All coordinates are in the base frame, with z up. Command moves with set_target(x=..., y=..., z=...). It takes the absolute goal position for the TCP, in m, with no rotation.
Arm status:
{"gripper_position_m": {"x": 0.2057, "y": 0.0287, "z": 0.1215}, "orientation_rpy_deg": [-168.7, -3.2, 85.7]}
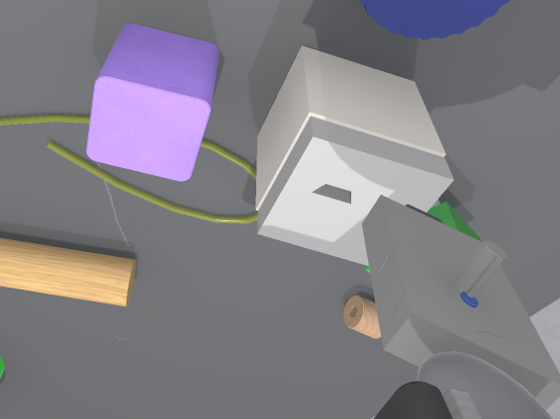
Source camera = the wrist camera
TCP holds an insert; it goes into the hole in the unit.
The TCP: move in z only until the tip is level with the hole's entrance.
set_target(x=0.2057, y=0.0287, z=0.0913)
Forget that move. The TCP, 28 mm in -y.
set_target(x=0.2057, y=0.0007, z=0.1215)
